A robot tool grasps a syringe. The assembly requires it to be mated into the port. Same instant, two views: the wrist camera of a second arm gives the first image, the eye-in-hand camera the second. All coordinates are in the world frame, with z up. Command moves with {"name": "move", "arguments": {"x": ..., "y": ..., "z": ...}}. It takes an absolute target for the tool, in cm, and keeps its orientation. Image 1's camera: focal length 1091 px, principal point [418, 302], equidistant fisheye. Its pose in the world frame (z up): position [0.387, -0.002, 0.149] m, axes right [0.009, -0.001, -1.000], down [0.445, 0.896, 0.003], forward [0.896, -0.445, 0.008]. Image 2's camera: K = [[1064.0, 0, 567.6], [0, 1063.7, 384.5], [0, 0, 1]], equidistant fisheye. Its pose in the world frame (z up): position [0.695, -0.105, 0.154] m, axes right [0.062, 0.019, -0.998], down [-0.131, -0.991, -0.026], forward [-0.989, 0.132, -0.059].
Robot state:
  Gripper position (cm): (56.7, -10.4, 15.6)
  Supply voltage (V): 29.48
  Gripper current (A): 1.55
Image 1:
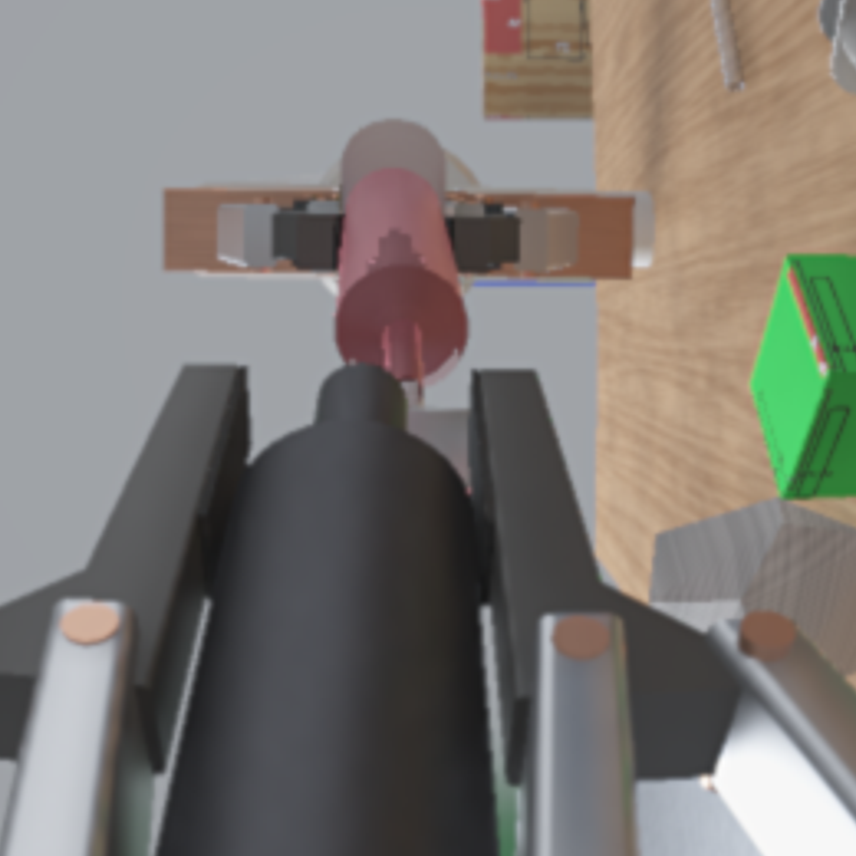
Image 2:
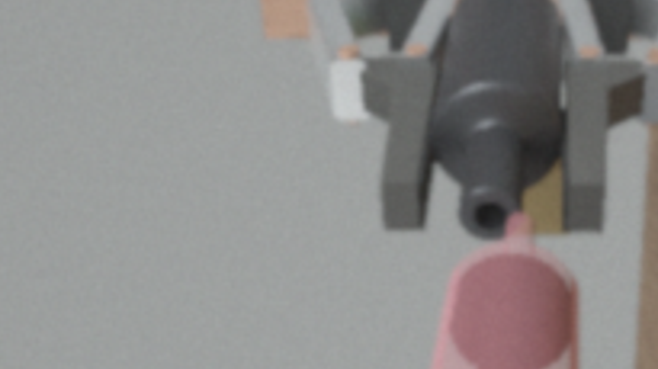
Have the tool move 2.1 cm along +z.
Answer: {"name": "move", "arguments": {"x": 56.7, "y": -10.4, "z": 17.7}}
